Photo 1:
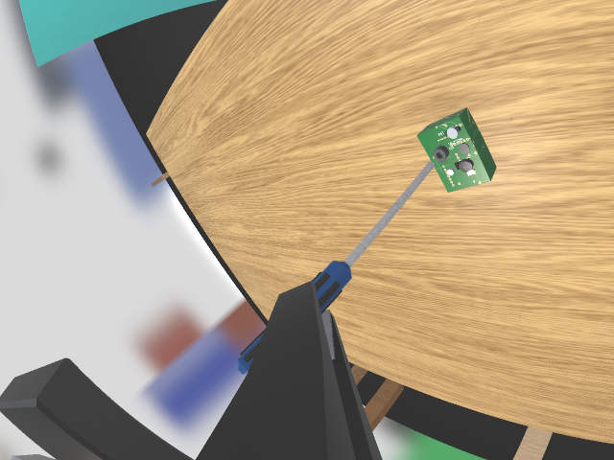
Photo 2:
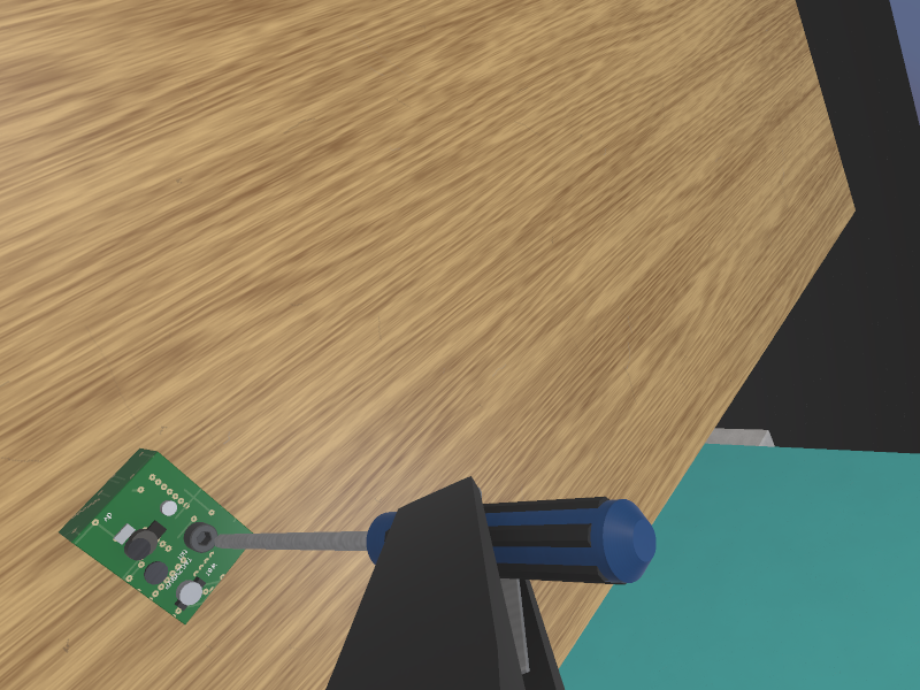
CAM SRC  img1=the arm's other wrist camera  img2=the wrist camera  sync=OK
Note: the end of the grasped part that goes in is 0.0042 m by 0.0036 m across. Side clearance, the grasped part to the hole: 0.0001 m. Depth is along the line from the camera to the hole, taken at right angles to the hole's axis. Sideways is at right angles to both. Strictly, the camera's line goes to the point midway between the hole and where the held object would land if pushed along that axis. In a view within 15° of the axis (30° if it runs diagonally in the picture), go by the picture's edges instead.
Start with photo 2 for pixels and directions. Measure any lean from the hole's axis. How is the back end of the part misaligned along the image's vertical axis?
Tilted up

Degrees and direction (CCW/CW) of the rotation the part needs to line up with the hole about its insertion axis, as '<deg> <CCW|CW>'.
10 CCW

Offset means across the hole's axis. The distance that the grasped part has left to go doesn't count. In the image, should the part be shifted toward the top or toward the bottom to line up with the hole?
Toward the bottom
